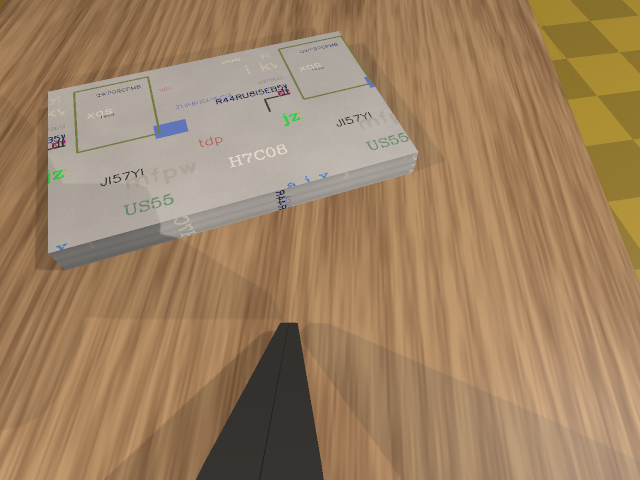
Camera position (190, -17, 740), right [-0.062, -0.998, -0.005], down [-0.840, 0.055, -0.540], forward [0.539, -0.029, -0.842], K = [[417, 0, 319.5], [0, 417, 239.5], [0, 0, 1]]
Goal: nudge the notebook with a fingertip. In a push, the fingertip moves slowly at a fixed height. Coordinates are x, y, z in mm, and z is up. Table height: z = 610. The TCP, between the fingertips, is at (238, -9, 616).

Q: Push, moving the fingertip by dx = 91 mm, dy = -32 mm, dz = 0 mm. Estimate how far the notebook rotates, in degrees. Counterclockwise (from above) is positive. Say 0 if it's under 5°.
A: 20
